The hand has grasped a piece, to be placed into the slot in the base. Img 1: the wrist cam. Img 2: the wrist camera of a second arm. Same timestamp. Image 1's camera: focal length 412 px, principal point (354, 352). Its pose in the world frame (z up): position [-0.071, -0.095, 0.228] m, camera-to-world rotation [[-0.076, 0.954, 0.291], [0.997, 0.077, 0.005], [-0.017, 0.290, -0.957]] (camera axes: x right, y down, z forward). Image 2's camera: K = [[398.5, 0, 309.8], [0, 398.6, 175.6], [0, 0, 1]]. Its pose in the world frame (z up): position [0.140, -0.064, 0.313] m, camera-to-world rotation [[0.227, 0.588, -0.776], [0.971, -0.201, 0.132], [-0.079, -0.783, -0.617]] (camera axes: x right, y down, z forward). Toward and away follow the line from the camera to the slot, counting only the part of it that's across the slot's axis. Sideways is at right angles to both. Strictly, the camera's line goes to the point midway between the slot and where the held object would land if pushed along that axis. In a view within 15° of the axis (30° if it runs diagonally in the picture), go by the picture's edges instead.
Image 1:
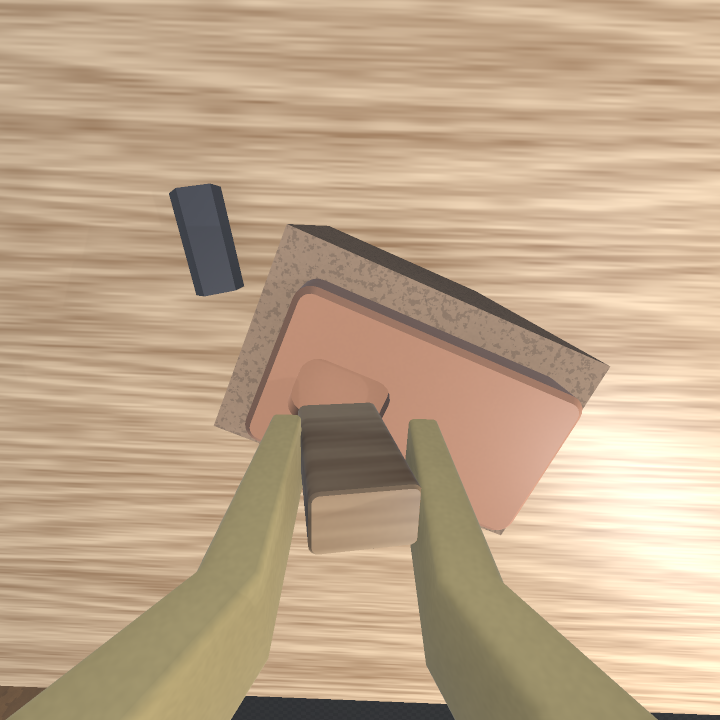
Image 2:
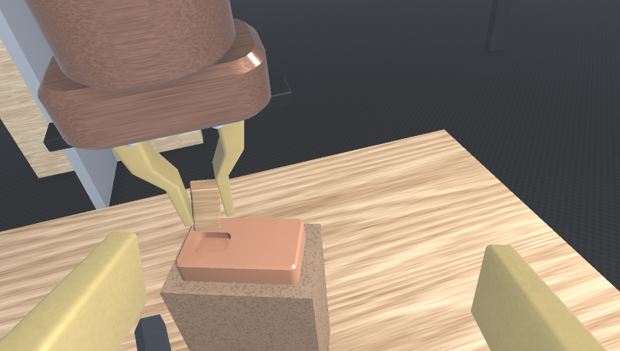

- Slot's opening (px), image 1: (338, 401)
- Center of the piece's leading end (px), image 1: (336, 425)
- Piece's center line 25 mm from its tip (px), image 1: (361, 505)
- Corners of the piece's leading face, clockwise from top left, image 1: (297, 404), (375, 401), (373, 445), (298, 449)
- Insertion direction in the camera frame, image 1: [0.02, -0.29, 0.96]
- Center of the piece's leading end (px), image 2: (206, 224)
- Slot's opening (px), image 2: (211, 242)
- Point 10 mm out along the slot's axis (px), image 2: (207, 230)
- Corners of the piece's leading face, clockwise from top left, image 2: (193, 221), (219, 218), (221, 228), (193, 231)
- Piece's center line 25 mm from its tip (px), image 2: (204, 189)
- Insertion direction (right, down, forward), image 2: [0.08, 0.78, 0.62]
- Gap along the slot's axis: 1.3 cm
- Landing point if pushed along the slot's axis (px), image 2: (212, 240)
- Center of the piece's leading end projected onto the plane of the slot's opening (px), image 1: (340, 398)
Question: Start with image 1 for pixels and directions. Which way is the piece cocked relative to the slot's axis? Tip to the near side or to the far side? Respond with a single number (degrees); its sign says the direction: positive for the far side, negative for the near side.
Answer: 3
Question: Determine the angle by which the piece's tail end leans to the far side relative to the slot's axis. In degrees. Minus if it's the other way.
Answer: -3
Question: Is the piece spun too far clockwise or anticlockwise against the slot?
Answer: anticlockwise
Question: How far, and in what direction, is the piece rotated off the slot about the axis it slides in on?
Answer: 21 degrees counterclockwise
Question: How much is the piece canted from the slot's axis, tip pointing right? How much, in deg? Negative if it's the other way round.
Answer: -11
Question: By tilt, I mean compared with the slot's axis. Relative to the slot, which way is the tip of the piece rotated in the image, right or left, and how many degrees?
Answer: Left, 11 degrees
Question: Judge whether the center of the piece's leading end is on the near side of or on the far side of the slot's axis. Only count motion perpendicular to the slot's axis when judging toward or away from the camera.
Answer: Near side
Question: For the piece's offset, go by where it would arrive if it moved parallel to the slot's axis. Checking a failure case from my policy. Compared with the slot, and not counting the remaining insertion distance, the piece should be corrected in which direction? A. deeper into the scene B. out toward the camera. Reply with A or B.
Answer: A
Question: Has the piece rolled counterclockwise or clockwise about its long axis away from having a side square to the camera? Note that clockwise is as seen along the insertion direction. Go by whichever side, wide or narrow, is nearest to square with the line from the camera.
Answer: Clockwise
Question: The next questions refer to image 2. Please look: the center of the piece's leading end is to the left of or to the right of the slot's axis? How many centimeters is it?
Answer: 0.0 cm
